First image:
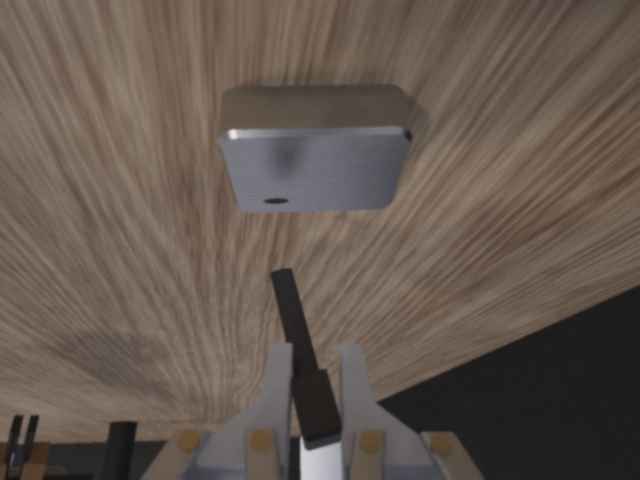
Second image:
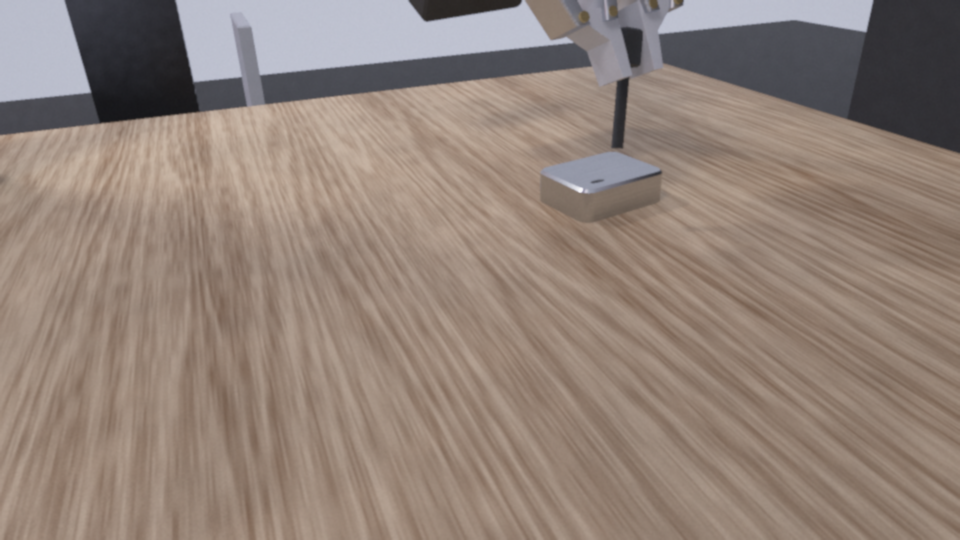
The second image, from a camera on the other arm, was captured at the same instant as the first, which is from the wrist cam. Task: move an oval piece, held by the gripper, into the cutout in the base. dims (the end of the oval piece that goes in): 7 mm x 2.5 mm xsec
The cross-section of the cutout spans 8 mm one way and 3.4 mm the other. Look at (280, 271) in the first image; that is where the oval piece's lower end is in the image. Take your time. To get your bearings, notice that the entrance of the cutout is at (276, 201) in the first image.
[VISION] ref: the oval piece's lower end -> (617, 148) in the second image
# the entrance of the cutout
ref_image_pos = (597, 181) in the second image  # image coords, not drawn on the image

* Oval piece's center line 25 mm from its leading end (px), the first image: (298, 342)
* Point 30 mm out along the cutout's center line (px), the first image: (274, 292)
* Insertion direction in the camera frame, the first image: [-0.04, -0.88, 0.48]
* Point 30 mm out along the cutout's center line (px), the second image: (600, 119)
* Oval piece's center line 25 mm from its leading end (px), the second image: (622, 91)
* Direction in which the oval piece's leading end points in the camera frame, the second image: [-0.05, 0.98, 0.19]
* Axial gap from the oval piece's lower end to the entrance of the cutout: 18.9 mm
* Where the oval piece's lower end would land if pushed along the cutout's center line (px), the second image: (614, 187)
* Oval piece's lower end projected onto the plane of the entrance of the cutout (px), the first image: (281, 218)

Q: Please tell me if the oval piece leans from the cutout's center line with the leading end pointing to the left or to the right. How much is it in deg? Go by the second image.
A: Left, 1 degree

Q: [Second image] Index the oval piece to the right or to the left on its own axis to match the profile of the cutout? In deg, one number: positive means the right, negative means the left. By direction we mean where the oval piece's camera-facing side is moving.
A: 0

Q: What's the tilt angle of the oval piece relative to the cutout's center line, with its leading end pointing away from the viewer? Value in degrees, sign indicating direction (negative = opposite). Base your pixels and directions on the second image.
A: -18

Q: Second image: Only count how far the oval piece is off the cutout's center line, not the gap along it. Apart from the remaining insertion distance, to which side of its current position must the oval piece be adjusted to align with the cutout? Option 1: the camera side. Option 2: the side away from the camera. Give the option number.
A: 2

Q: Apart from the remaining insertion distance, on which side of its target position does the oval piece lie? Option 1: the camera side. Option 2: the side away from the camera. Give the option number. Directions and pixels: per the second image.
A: 1

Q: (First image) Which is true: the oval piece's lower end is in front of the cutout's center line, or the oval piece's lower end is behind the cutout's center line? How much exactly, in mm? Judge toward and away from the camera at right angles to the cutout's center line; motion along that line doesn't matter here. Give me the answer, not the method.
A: Behind, 11.1 mm

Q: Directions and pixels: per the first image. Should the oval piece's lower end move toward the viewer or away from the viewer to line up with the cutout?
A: Toward
